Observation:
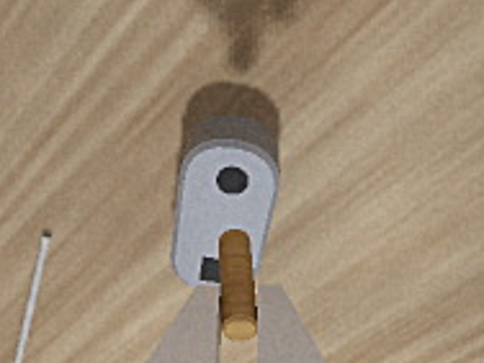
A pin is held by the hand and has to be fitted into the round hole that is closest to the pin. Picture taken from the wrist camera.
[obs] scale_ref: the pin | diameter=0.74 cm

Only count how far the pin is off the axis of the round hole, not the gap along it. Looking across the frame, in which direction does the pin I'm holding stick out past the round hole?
To the right.

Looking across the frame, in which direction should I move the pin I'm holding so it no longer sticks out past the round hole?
To the left.

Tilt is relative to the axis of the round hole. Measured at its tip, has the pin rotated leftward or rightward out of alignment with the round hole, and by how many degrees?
Leftward, 5°

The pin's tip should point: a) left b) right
b
